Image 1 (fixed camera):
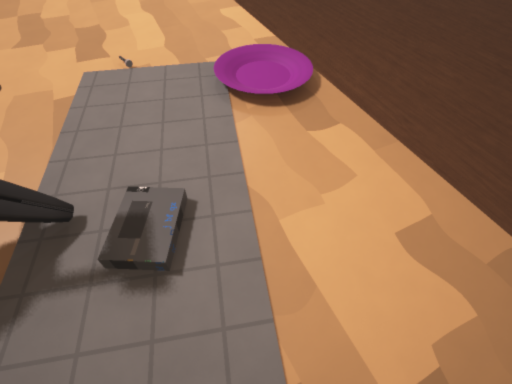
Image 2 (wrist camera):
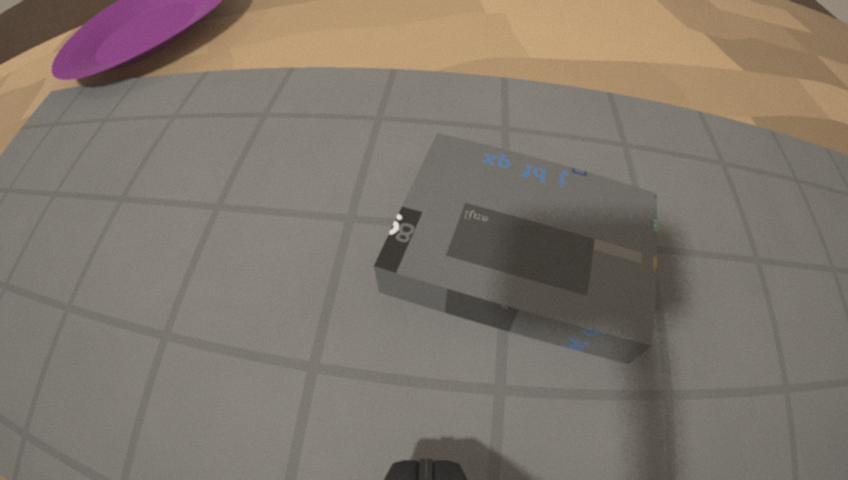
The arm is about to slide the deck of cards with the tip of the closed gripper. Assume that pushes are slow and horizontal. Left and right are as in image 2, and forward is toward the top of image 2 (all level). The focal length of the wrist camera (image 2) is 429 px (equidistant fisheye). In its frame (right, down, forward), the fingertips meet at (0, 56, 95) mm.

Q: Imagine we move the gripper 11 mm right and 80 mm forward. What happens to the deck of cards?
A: It slides, and turns clockwise by about 35° (seen from above).
